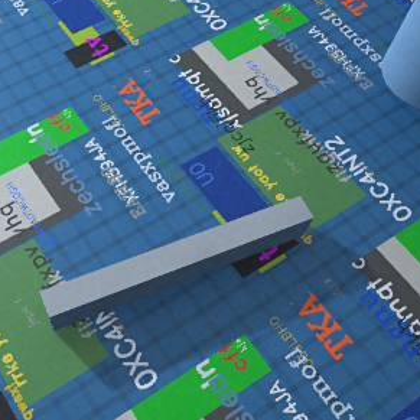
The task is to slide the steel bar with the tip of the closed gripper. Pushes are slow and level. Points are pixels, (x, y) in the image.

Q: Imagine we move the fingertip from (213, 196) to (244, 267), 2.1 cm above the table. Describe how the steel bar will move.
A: It slides, and turns clockwise by about 25° (seen from above).
